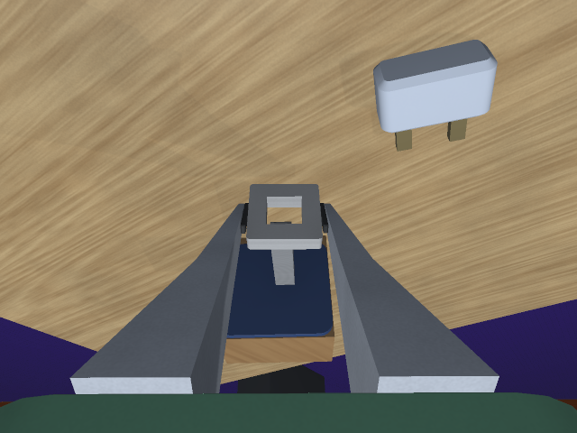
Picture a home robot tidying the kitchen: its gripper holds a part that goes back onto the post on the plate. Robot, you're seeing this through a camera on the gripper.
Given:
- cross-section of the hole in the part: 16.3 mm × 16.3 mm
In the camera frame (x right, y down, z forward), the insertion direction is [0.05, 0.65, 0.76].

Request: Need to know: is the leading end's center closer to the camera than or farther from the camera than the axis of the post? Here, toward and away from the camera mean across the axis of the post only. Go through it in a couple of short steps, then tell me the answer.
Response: Leading end at [284, 220], post at [280, 227]
Gap along the axis ≈ 2.3 mm
Pushed straight on, it lands at [284, 223]
Its miss has a component of 3.4 px farther from the camera
Scale that way ≈ 1.68 px/mm
Offset = 3.4 / 1.68 = 2.0 mm
Answer: farther
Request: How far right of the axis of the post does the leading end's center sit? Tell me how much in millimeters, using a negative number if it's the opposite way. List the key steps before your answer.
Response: Leading end at [284, 220], post at [280, 227]
Gap along the axis ≈ 2.3 mm
Pushed straight on, it lands at [284, 223]
Its miss has a component of 4.4 px right
Scale that way ≈ 2.14 px/mm
Offset = 4.4 / 2.14 = 2.1 mm
Answer: 2.1
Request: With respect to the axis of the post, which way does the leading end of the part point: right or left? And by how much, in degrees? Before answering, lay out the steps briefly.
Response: Leading end at [284, 220]
10 mm back along its center line: [284, 206]
If it were straight, that would be at [283, 206]
The difference has a component of 1.1 px right
At about 2.24 px/mm, that's 1.1 / 2.24 = 0.5 mm
Its tail end leans asin(0.5 / 10) = 3° that way, so its leading end points left
Answer: 3 deg left
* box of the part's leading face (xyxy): [247, 195, 321, 249]
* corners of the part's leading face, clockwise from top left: [251, 195], [317, 195], [321, 249], [247, 249]
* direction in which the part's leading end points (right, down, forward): [0.00, 0.65, 0.76]
